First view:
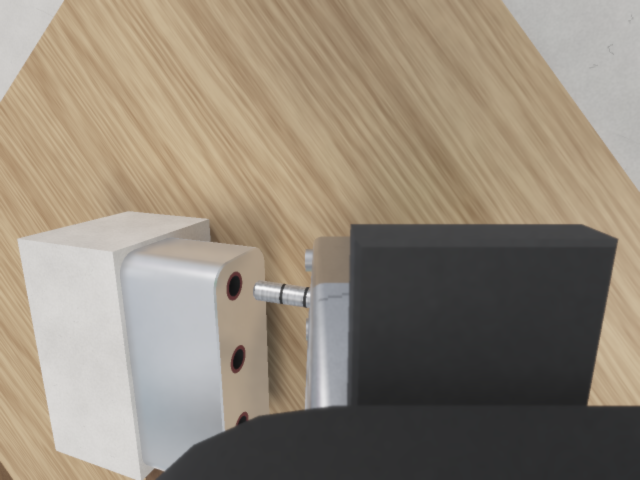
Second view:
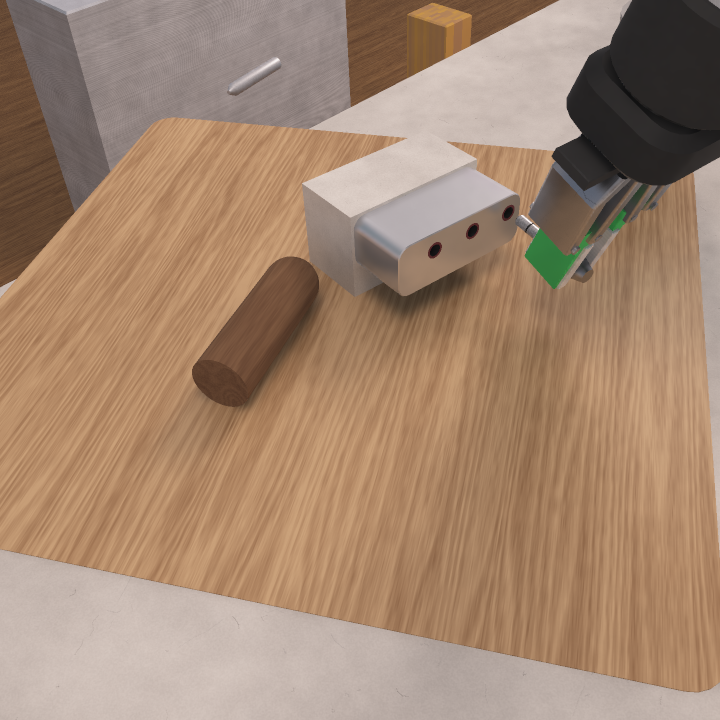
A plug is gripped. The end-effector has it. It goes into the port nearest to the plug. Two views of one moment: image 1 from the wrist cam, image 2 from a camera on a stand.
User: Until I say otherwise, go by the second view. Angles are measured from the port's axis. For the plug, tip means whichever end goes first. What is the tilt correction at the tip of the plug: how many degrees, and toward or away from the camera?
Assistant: 3° away from the camera
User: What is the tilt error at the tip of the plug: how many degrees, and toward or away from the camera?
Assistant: 3° toward the camera
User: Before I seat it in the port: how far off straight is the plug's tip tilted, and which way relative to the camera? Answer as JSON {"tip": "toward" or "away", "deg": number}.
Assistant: {"tip": "toward", "deg": 3}
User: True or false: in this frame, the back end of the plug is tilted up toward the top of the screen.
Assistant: False
